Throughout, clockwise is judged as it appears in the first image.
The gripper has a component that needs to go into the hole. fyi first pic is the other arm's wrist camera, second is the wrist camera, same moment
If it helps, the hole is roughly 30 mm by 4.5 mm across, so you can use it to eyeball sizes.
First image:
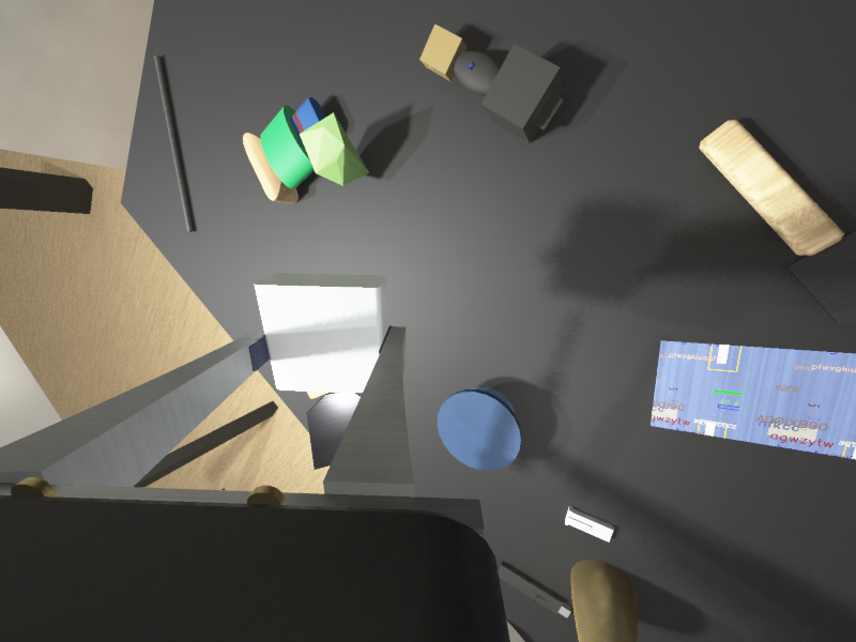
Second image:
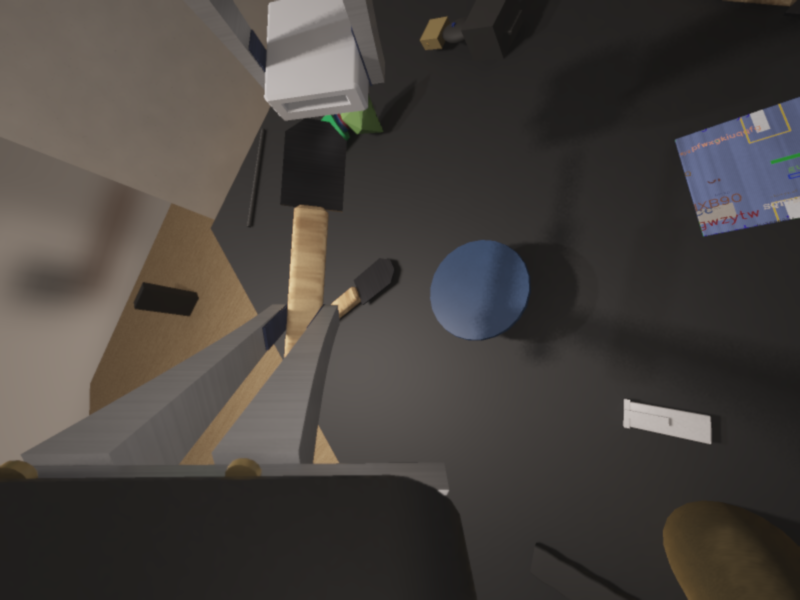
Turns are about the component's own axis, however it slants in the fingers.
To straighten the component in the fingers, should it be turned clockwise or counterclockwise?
Clockwise
